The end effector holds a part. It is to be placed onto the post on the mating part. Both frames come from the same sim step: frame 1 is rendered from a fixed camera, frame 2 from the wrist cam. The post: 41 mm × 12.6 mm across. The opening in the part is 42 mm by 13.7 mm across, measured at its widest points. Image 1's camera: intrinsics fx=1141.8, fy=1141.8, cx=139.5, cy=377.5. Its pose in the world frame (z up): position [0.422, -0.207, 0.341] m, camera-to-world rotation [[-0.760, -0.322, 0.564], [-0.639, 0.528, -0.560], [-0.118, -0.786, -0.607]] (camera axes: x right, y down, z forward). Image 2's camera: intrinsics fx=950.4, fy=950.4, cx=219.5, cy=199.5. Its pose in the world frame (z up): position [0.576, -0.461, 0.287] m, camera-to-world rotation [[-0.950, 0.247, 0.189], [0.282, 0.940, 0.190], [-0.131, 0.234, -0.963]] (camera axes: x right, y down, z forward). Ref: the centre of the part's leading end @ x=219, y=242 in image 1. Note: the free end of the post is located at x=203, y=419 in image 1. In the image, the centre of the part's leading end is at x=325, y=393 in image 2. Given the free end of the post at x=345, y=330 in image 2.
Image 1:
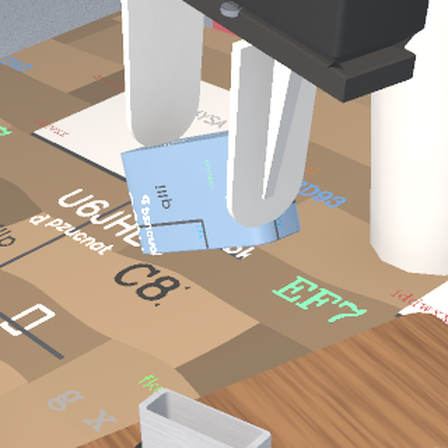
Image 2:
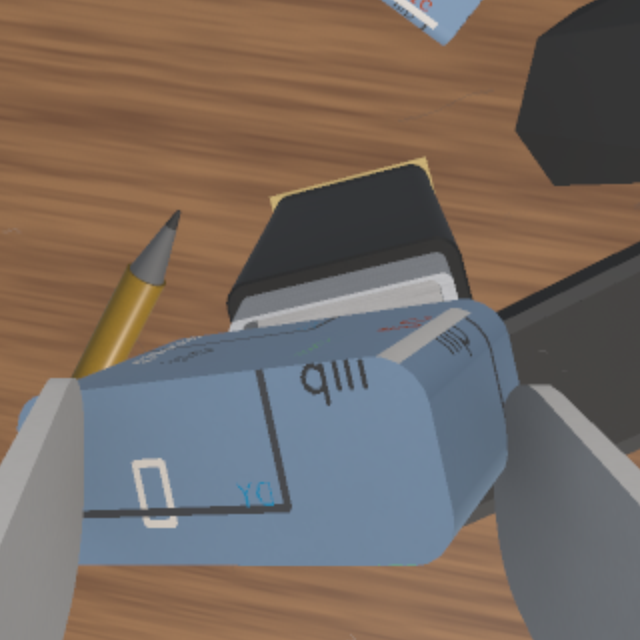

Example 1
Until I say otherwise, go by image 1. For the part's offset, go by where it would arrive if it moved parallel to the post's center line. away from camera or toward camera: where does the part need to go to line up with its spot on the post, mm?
toward camera, 6.3 mm
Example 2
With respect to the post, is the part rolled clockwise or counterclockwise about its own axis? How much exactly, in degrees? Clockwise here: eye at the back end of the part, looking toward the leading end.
1° clockwise
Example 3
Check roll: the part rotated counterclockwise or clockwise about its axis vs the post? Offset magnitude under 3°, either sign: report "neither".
neither
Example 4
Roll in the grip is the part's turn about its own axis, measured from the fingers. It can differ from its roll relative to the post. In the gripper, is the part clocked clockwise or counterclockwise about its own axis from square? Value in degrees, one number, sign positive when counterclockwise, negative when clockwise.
+15
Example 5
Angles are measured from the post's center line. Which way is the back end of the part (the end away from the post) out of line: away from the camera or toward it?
Away from the camera
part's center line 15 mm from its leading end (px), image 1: x=207, y=187
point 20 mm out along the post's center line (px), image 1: x=200, y=363
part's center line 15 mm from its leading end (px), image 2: x=269, y=430
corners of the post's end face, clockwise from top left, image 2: x=226, y=323, x=451, y=270, x=468, y=338, x=245, y=387
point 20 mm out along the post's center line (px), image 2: x=342, y=368
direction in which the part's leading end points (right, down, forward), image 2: [0.50, -0.09, 0.86]
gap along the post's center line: 54.9 mm
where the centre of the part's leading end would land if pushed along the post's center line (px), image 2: x=339, y=281
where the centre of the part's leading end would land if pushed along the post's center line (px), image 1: x=224, y=406
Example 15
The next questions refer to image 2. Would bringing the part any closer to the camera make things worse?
Yes
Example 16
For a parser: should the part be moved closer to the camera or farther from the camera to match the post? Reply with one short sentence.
It should be moved farther from the camera.
